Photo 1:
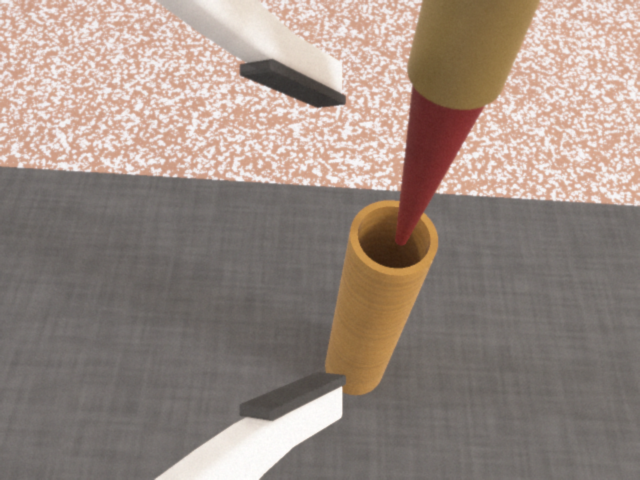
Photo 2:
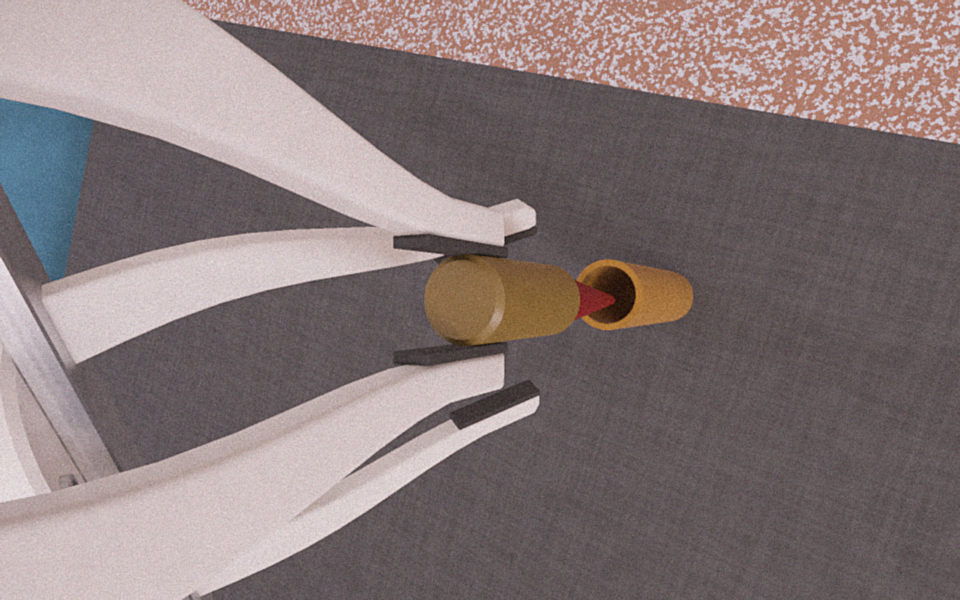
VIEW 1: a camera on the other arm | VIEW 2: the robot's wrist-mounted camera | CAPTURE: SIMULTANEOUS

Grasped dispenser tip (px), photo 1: [400, 240]
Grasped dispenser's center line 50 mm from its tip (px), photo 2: [534, 299]
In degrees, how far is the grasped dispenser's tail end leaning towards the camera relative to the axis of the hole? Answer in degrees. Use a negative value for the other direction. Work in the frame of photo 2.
0
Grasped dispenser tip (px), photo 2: [610, 299]
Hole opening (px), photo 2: [606, 294]
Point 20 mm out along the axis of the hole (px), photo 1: [412, 175]
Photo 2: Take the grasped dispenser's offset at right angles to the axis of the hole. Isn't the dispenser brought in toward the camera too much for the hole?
Yes
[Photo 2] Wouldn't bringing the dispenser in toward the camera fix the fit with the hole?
No
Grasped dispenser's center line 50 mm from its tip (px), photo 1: [466, 39]
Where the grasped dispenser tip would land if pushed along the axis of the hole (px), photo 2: [610, 299]
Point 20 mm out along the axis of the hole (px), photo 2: [581, 294]
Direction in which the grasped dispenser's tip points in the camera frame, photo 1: [-0.06, 0.53, 0.85]
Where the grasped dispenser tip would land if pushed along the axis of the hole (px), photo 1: [400, 241]
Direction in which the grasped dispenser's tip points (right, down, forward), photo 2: [0.46, 0.00, 0.89]
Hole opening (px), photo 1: [394, 236]
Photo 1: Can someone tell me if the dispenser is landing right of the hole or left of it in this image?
It's landing right of it.
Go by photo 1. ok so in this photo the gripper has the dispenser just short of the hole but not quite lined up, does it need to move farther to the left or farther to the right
farther to the left
